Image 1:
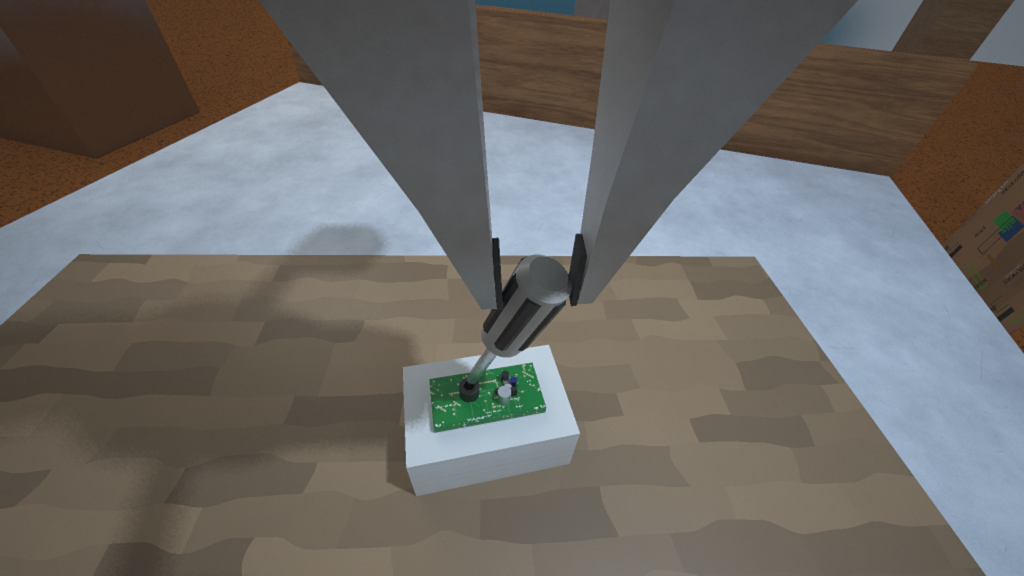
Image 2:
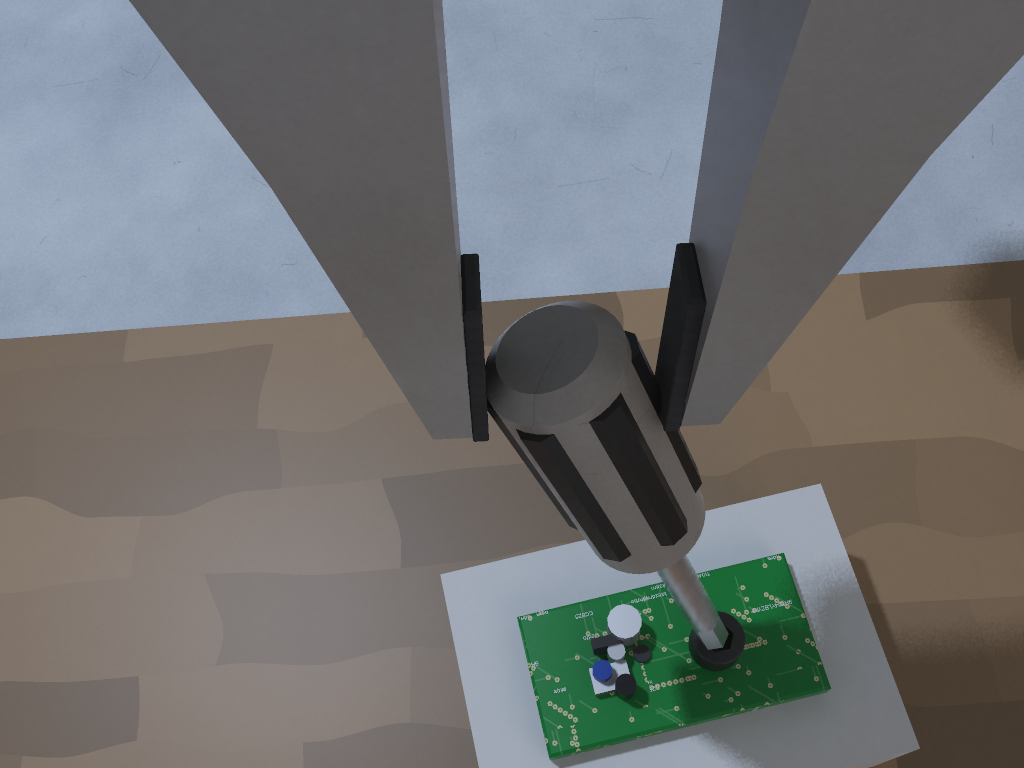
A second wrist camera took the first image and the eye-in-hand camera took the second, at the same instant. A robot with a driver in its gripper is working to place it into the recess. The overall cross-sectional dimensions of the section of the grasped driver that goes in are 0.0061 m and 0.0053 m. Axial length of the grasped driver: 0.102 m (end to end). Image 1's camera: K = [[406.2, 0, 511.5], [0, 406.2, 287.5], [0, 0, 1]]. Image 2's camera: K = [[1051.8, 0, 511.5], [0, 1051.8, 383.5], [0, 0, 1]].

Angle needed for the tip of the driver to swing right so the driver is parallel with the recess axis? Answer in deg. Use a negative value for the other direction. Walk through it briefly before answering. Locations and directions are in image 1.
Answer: Tip at (471, 379)
50 mm back along its center line: (501, 339)
If it were straight, that would be at (468, 317)
The difference has a component of 30.8 px right
At about 2.26 px/mm, that's 30.8 / 2.26 = 13.6 mm
Its top leans asin(13.6 / 50) = 16° that way, so its tip points left
=> 16
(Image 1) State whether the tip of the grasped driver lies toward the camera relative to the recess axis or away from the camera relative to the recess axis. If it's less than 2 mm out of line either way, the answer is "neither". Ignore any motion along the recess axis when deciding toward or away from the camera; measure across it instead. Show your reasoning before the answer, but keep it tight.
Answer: Image 1: tip at (471, 379), recess at (469, 385)
Image 2: tip at (714, 636), recess at (718, 637)
Let g be the gap along the axis, d the offset away from image 1's camera, and s the offset to the right in image 1
s ≈ 1.6 mm
In image 1 it looks 3.2 mm out along the axis: 0.53 g + 0.85 d - 0.01 s = 3.2
In image 2 it looks -0.4 mm out along the axis: 0.23 g - 0.76 d - 0.61 s = -0.4
Solving: g = 4.9 mm, d = 0.7 mm
=> neither
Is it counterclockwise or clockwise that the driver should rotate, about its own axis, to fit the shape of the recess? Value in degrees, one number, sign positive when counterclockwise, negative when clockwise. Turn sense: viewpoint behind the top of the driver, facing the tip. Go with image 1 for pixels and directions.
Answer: 9
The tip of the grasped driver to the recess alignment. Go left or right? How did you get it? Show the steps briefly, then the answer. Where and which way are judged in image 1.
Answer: Tip at (471, 379), recess at (469, 385)
Gap along the axis ≈ 4.8 mm
Pushed straight in, it lands at (471, 384)
Its miss has a component of 2.9 px right
Scale that way ≈ 1.86 px/mm
Offset = 2.9 / 1.86 = 1.6 mm
=> Left
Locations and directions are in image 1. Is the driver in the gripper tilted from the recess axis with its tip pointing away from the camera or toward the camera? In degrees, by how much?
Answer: 13° away
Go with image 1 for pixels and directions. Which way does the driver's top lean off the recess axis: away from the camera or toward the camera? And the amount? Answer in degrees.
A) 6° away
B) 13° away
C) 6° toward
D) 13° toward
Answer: D
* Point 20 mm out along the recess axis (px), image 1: (467, 364)
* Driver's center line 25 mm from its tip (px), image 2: (685, 586)
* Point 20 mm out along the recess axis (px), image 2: (729, 615)
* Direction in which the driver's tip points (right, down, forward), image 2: [0.36, 0.55, 0.75]
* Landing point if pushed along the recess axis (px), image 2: (711, 641)
